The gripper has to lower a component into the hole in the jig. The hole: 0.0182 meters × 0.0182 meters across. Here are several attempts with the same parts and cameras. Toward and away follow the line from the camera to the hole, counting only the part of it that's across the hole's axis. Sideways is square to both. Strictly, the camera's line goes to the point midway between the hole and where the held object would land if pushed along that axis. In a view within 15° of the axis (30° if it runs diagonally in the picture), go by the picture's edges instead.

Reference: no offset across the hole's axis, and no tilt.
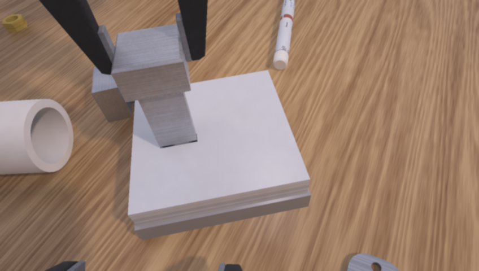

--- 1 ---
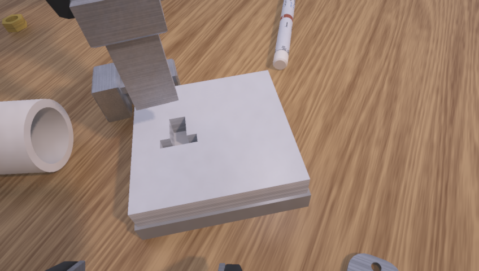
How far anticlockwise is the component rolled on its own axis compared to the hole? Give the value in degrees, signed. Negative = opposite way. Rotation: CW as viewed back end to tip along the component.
5.7
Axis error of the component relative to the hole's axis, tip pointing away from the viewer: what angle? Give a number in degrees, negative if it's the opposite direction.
0.0
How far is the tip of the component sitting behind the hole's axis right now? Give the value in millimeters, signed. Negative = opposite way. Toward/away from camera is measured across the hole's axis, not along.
3.8

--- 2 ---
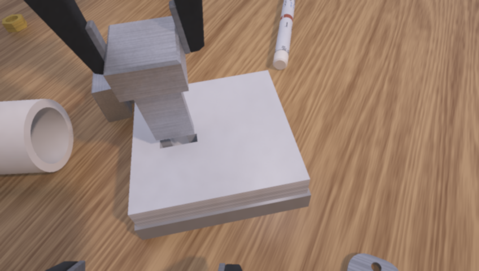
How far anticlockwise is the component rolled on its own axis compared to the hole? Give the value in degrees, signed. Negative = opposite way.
-1.2
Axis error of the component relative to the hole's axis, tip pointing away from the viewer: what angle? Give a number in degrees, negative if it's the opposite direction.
7.2
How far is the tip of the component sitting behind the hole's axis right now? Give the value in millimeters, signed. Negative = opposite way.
0.0

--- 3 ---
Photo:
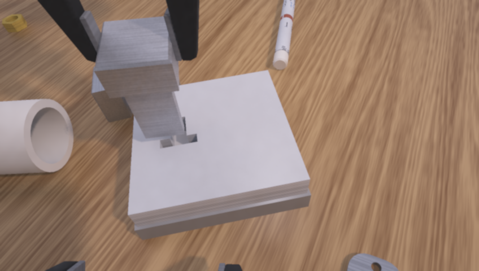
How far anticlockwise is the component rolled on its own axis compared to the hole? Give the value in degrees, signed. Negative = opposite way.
-3.2
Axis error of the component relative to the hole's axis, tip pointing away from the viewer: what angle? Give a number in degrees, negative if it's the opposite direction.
7.3
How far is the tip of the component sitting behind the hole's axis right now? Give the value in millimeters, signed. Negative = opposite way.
2.6

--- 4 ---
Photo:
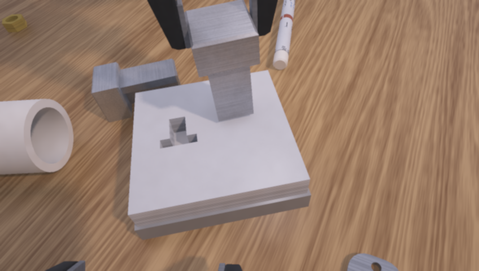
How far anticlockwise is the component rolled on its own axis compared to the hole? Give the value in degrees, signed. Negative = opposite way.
1.8
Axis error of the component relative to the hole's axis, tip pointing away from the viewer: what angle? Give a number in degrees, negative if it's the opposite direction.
2.8
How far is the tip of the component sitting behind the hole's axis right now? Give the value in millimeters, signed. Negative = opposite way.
7.1
